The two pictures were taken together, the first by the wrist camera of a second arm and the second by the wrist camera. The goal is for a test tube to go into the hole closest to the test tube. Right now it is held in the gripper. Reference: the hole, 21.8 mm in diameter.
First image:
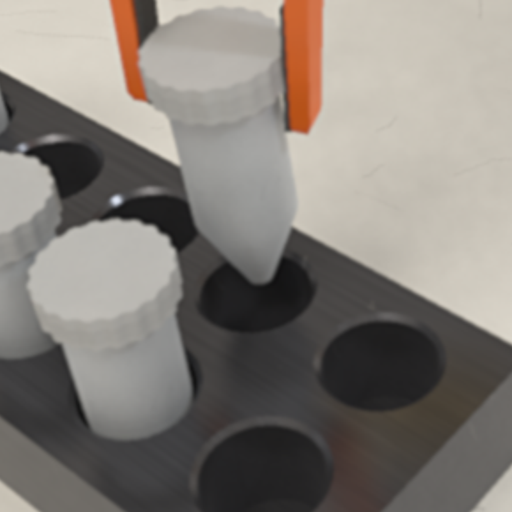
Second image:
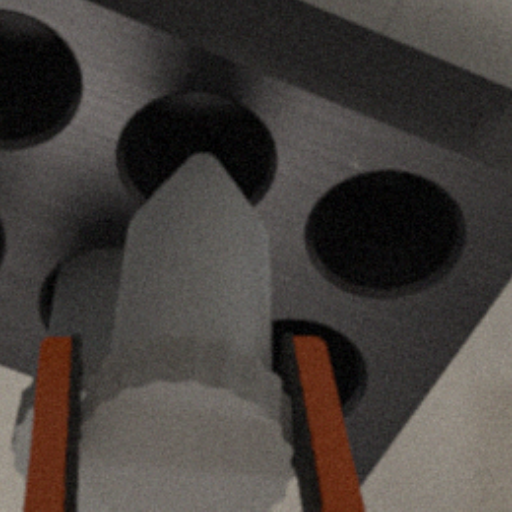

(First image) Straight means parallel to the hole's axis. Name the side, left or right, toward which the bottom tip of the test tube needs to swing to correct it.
left
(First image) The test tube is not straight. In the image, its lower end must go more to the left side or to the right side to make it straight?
left
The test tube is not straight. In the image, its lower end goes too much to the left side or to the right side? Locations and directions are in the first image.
right
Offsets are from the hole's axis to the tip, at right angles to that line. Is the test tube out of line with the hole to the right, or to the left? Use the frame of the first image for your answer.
right
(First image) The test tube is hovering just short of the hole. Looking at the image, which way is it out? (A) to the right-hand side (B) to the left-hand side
A
